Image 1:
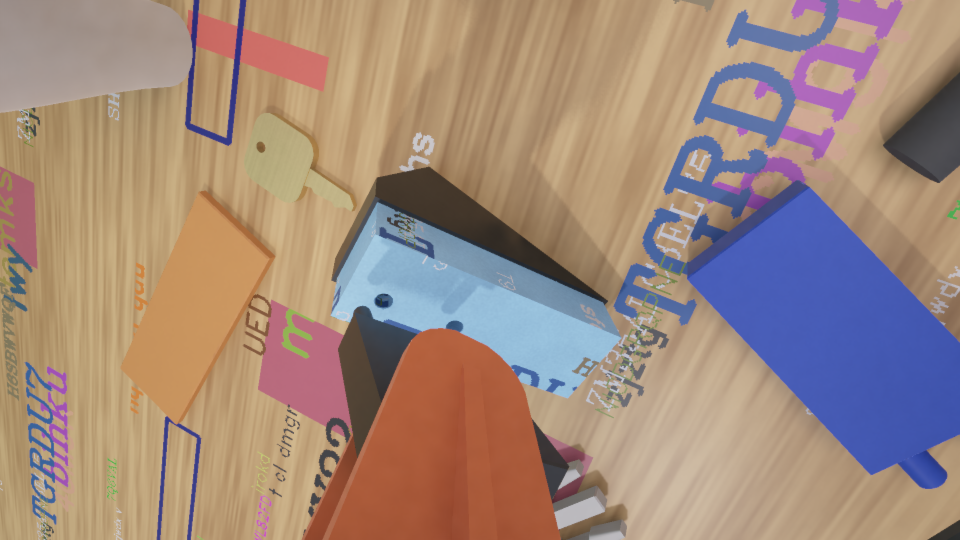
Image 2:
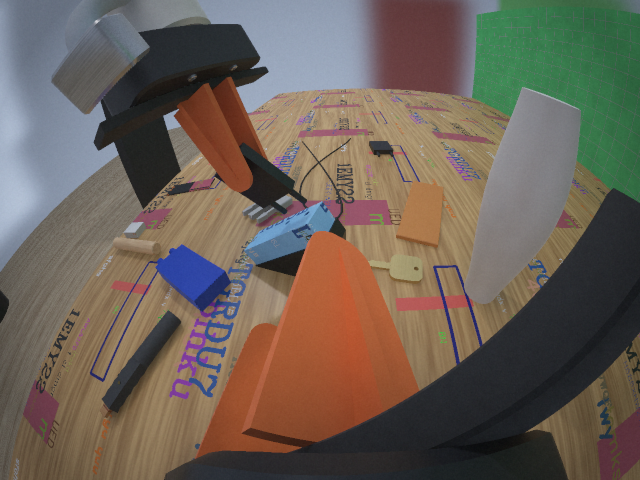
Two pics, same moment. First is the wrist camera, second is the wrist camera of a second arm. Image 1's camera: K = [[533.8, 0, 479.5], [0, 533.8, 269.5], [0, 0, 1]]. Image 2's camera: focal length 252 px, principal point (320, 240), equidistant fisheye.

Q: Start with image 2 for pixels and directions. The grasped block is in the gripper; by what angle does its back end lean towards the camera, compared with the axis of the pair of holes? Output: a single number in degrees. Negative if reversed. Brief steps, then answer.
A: If it were straight, the grasped block would be seen about 77° from end-on
It's seen about 63° from end-on
Its back end leans 77 - 63 = 14° closer to the camera, so its tip points farther from the camera
Answer: 14

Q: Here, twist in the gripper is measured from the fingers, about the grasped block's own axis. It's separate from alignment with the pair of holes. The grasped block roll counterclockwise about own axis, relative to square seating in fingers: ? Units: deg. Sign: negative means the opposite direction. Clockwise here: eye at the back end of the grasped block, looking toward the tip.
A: 0

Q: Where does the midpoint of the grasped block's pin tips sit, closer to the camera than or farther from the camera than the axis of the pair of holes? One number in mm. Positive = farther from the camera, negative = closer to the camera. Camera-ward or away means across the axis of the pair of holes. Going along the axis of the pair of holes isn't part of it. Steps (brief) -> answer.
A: Image 2: tip at (295, 207), pair of holes at (296, 218)
Image 1: tip at (401, 327), pair of holes at (420, 314)
Let g be the gap along the axis, d the offset away from image 2's camera, and s the offset to the right in image 2
s ≈ 3.9 mm
In image 2 it looks 6.5 mm out along the axis: 0.96 g + 0.27 d = 6.5
In image 1 it looks 2.6 mm out along the axis: 0.62 g + 0.76 d + 0.18 s = 2.6
Solving: g = 7.9 mm, d = -3.9 mm
Answer: -3.9

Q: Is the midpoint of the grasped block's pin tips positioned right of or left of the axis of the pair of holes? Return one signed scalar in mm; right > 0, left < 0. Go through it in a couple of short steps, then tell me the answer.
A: Tip at (295, 207), pair of holes at (296, 218)
Gap along the axis ≈ 7.8 mm
Pushed straight in, it lands at (302, 215)
Its miss has a component of 5.5 px right
Scale that way ≈ 1.41 px/mm
Offset = 5.5 / 1.41 = 3.9 mm
Answer: 3.9

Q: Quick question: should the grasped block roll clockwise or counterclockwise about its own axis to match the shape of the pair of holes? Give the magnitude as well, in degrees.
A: 0°

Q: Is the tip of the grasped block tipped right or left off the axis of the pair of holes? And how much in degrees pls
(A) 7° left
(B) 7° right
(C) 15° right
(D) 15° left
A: C

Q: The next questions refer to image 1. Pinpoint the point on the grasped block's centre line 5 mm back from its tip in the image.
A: (405, 334)

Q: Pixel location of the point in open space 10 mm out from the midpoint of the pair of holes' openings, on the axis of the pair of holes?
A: (421, 340)

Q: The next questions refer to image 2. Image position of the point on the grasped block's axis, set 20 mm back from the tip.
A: (273, 191)

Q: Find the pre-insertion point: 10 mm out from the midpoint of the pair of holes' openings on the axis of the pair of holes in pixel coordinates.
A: (288, 207)

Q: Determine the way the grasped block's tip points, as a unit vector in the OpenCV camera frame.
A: [0.67, 0.45, 0.59]

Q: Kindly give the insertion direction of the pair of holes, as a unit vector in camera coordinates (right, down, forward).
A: [0.57, 0.72, 0.39]

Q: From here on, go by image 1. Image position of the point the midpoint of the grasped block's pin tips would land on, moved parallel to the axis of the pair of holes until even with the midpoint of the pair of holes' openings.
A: (401, 307)
